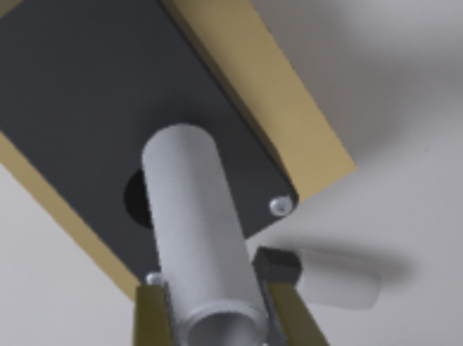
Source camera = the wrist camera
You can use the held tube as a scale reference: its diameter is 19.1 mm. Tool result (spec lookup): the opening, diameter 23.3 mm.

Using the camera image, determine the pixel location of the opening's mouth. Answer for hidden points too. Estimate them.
(165,196)
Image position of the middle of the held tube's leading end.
(179,156)
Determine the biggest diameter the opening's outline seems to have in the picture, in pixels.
85 px
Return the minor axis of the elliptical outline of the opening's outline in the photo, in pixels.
71 px
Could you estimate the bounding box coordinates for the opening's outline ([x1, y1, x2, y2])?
[123, 159, 207, 230]
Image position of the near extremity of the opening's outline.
(156,160)
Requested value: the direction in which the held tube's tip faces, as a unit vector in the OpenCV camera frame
[-0.05, -0.64, 0.77]
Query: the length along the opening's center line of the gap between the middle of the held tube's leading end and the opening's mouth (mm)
7 mm
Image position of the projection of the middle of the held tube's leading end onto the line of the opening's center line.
(168,210)
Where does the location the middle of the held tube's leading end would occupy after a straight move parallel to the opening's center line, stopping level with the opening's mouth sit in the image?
(176,143)
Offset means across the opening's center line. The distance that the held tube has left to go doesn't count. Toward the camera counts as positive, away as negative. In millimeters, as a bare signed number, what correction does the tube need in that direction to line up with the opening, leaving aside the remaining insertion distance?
-15
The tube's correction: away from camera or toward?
Away from the camera.
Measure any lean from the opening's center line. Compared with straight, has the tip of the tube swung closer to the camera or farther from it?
closer
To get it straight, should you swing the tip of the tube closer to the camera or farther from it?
farther
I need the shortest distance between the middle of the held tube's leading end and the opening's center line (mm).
17 mm
